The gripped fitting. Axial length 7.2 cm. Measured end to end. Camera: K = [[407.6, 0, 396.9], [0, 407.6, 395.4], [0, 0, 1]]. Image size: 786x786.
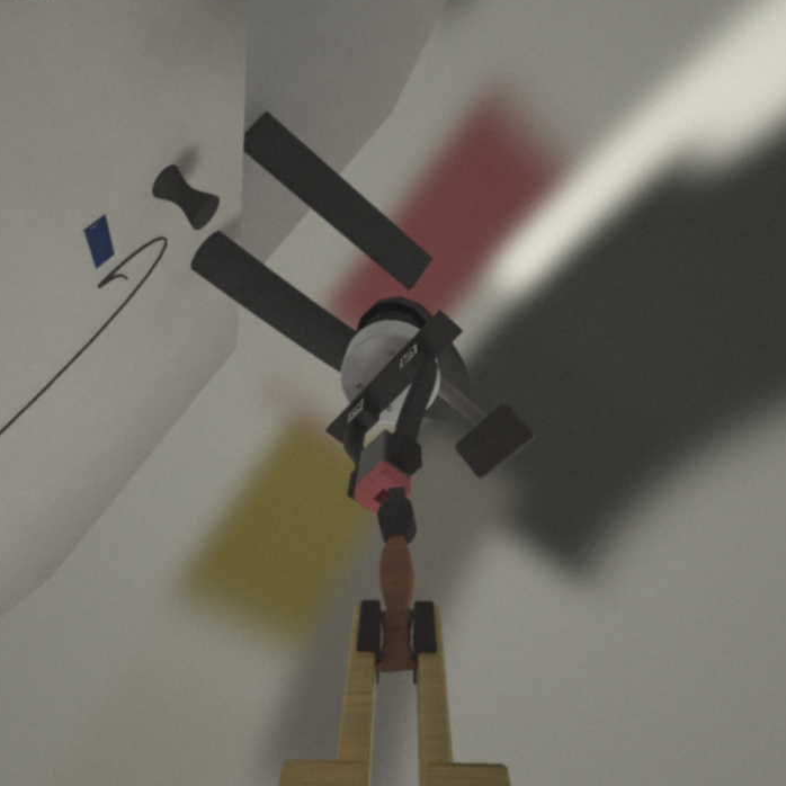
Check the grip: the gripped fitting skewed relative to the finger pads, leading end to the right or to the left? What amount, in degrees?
left, 1 degree

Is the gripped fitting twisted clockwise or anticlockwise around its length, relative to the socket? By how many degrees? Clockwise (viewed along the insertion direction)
clockwise, 38 degrees

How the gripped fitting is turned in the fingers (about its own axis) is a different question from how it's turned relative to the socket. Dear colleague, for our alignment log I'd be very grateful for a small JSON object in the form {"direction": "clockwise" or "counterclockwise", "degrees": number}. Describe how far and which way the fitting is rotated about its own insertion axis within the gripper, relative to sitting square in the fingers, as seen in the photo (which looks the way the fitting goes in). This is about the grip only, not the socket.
{"direction": "counterclockwise", "degrees": 11}

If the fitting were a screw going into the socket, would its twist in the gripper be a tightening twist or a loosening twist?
It would be a loosening twist of 11 degrees.

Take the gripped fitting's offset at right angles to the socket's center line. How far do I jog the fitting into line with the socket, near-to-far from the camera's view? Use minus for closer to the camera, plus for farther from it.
+9.1 mm
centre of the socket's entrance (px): (382, 496)
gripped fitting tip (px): (397, 490)
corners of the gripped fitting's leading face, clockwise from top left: (388, 488), (404, 485), (405, 493), (390, 495)
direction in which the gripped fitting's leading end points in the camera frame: [0.00, -0.45, 0.89]
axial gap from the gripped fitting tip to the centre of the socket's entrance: 6.2 mm
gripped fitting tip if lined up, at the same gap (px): (381, 506)
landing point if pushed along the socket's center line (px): (397, 481)
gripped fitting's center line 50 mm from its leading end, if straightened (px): (395, 596)
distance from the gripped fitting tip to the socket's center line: 11.2 mm
